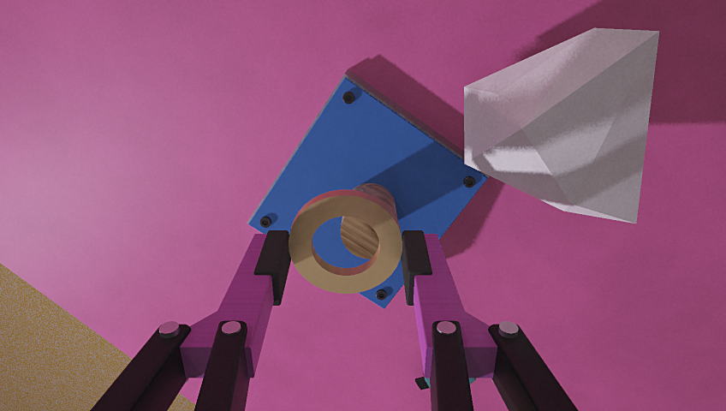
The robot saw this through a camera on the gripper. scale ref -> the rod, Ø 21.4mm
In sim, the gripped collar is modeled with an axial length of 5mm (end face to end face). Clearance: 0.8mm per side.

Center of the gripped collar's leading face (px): (345, 239)
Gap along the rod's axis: 10.7 mm
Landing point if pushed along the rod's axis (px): (347, 228)
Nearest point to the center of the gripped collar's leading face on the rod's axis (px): (369, 243)
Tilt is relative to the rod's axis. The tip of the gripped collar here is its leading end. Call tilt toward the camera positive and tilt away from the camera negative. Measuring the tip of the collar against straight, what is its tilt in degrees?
+8.3°
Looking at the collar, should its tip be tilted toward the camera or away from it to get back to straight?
away
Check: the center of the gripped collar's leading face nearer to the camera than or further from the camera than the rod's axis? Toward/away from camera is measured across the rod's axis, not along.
Nearer
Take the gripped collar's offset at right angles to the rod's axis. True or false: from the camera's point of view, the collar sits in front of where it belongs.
True
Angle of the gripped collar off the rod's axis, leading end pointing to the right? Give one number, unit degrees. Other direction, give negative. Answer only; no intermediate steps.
-1.1
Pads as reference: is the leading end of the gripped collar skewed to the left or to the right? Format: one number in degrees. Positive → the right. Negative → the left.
0.0
